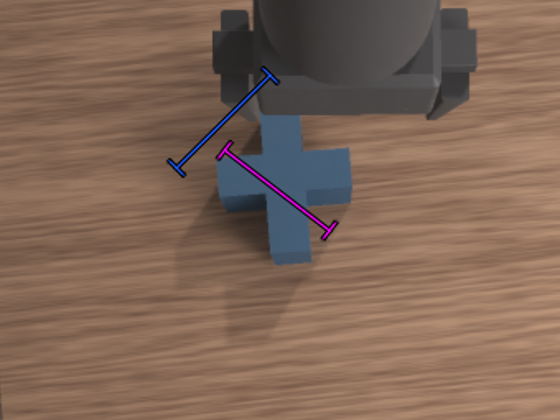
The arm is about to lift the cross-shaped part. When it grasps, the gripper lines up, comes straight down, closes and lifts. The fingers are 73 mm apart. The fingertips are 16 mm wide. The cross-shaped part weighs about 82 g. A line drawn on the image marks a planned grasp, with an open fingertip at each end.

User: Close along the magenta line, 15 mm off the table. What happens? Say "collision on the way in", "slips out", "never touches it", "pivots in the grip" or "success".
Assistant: success
